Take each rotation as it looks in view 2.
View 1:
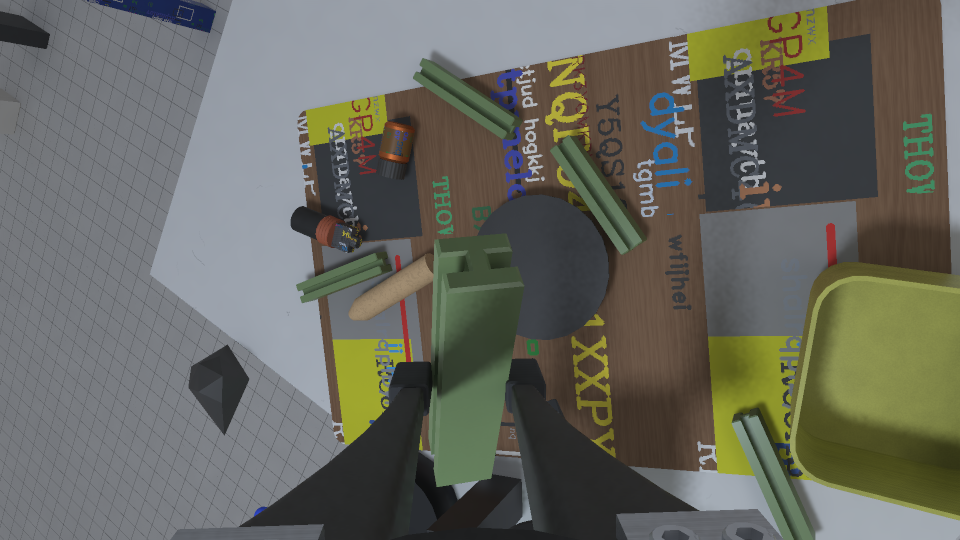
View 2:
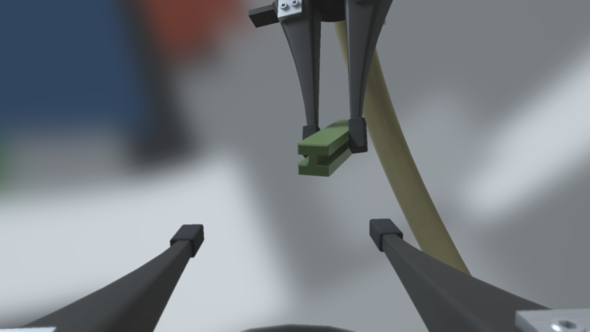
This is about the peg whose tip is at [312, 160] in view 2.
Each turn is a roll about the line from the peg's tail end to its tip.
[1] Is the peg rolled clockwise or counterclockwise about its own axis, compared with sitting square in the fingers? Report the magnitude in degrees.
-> Clockwise, 9 deg
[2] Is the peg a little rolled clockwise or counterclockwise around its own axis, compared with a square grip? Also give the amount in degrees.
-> Clockwise, 9 deg
